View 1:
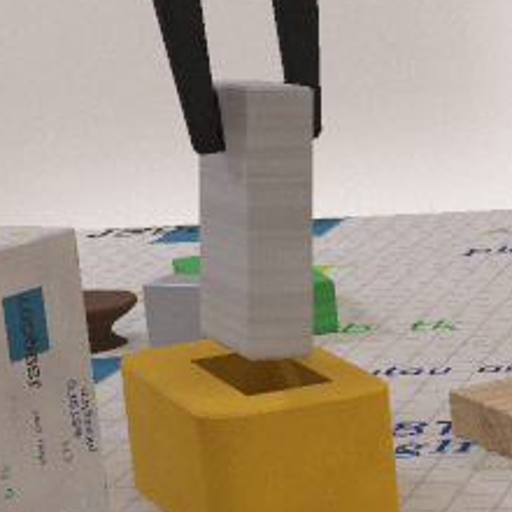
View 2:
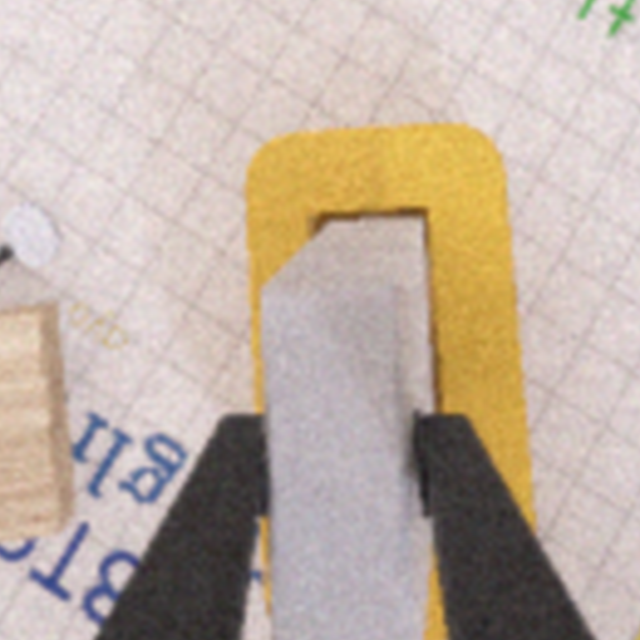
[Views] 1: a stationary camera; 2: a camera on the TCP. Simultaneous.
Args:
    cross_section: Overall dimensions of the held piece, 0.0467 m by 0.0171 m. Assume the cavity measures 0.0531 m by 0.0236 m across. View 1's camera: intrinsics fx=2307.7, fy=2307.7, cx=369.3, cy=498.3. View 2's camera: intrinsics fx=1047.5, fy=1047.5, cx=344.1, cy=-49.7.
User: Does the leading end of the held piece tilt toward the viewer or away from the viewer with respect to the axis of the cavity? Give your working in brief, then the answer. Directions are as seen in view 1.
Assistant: If it were straight, the held piece would be seen about 78° from end-on
It's seen about 82° from end-on
Its back end leans 82 - 78 = 4° away from the viewer, so its leading end points toward the viewer
Answer: toward

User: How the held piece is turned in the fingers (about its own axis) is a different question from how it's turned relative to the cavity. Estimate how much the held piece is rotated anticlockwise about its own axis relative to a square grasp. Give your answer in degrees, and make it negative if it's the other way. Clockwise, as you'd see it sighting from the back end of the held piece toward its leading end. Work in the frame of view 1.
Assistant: +3

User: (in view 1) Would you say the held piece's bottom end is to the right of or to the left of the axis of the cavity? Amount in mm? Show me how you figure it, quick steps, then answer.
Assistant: Leading end at [254, 346], cavity at [259, 370]
Gap along the axis ≈ 7.1 mm
Pushed straight in, it lands at [257, 372]
Its miss has a component of 1.9 px to the left
Scale that way ≈ 3.78 px/mm
Offset = 1.9 / 3.78 = 0.5 mm
Answer: 0.5 mm left

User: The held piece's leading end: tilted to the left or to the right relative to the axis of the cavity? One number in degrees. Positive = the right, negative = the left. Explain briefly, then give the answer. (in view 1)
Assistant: Leading end at [254, 346]
50 mm back along its center line: [253, 155]
If it were straight, that would be at [234, 157]
The difference has a component of 19.2 px to the right
At about 3.87 px/mm, that's 19.2 / 3.87 = 5.0 mm
Its back end leans asin(5.0 / 50) = 6° that way, so its leading end points to the left
Answer: -6

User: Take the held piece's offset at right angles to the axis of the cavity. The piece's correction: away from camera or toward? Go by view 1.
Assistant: Away from the camera.

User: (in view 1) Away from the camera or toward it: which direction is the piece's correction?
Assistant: Away from the camera.

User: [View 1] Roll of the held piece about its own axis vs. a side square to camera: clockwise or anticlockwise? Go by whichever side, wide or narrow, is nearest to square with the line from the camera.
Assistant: anticlockwise

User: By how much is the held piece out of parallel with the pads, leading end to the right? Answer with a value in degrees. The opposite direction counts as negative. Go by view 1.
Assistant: -7

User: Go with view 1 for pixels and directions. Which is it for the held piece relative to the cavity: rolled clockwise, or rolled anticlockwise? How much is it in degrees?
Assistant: 1° clockwise
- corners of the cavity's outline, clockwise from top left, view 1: [189, 360], [270, 347], [334, 381], [246, 396]
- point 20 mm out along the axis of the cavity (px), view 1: [251, 296]
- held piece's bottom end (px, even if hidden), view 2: [383, 349]
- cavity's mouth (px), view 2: [377, 353]
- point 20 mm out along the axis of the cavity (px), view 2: [379, 378]
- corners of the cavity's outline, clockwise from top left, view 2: [306, 213], [428, 205], [450, 498], [323, 506]
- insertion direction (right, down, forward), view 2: [0.01, 0.16, 0.99]
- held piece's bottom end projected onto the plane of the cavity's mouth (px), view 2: [382, 341]

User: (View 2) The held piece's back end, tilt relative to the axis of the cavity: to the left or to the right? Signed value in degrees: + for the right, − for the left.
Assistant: -6

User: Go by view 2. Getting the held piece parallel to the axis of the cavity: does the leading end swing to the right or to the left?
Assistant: left
